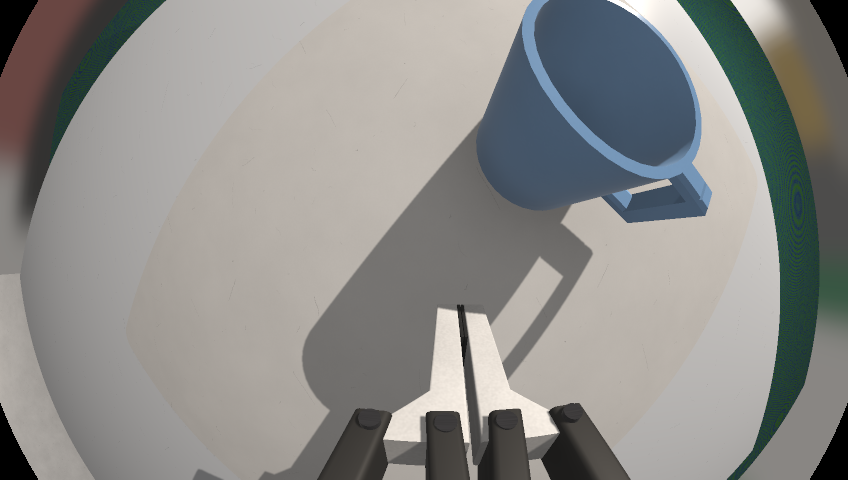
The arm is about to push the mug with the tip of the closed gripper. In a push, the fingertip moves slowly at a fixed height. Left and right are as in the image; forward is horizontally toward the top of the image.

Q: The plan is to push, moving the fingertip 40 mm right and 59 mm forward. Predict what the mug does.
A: It slides along with almost no turn.
